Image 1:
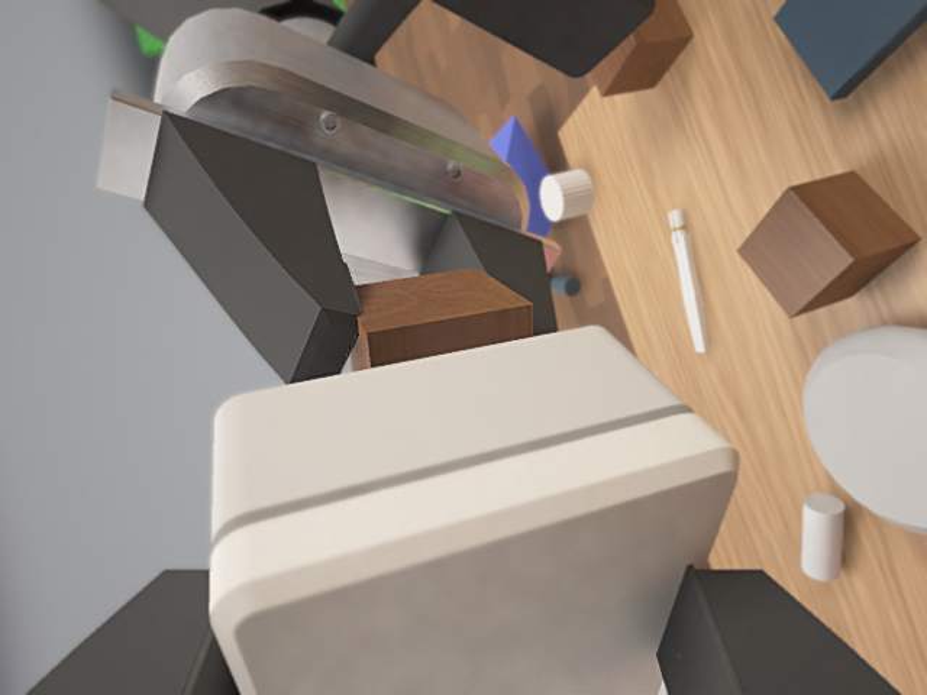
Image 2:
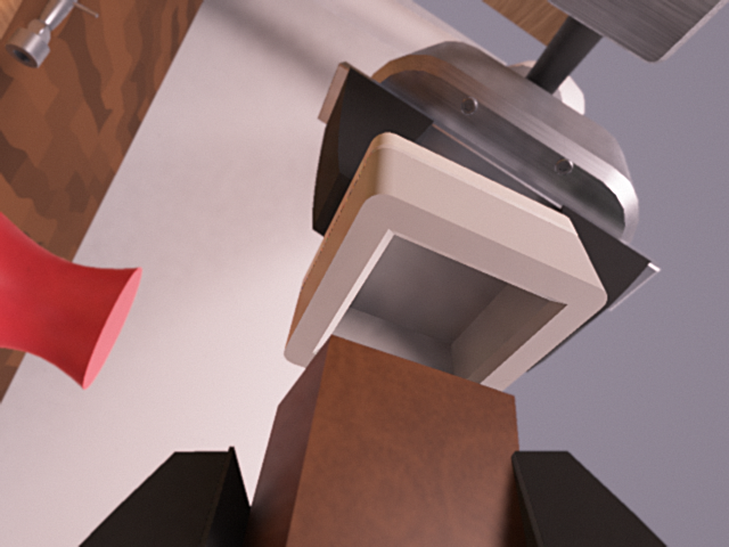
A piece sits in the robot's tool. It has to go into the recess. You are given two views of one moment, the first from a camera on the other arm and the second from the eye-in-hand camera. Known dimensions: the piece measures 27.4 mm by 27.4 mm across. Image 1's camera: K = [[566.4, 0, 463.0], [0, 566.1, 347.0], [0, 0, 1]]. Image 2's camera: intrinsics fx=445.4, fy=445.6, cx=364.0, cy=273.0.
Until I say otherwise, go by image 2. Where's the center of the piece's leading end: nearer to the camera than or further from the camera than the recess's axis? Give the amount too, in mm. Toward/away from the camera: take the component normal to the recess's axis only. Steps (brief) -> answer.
Image 2: leading end at (384, 400), recess at (429, 330)
Image 1: leading end at (458, 395), recess at (437, 501)
Let g be the gap along the axis, d the offset away from image 2's camera, and s the offset to the right in image 2
s ≈ -7.9 mm
In image 2 it looks 10.4 mm out along the axis: 0.74 g + 0.67 d + 0.04 s = 10.4
In image 1 it looks 14.2 mm out along the axis: 0.77 g - 0.47 d + 0.43 s = 14.2
Solving: g = 19.5 mm, d = -5.5 mm
Final answer: 5.5 mm nearer

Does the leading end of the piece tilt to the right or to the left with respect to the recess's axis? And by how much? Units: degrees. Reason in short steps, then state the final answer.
Leading end at (384, 400)
10 mm back along its center line: (376, 468)
If it were straight, that would be at (381, 463)
The difference has a component of 5.4 px to the left
At about 7.19 px/mm, that's 5.4 / 7.19 = 0.8 mm
Its back end leans asin(0.8 / 10) = 5° that way, so its leading end points to the right
Final answer: 5° right

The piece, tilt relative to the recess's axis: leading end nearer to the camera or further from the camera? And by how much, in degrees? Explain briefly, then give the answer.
If it were straight, the piece would be seen about 57° from end-on
It's seen about 66° from end-on
Its back end leans 66 - 57 = 9° further from the camera, so its leading end points nearer to the camera
Final answer: 9° nearer

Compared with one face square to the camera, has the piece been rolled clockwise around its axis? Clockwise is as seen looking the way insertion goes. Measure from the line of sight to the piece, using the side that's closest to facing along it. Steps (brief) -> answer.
Across its leading end, its midline runs from (300, 374) to (460, 424)
Square to the camera, that would run from (297, 389) to (473, 412)
So it's rolled about 22° clockwise
Final answer: Yes

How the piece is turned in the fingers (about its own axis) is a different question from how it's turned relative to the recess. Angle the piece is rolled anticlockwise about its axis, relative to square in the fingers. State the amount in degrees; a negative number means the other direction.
-24
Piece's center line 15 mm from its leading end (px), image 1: (431, 361)
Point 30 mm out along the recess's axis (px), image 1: (386, 377)
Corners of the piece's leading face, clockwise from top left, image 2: (331, 333), (514, 395), (419, 446), (277, 405)
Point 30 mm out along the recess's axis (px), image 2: (438, 487)
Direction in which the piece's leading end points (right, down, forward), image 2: [0.13, -0.77, 0.63]
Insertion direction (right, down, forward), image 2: [0.07, -0.65, 0.76]
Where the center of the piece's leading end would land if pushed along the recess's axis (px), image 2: (387, 310)
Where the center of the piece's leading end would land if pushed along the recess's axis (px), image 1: (504, 478)
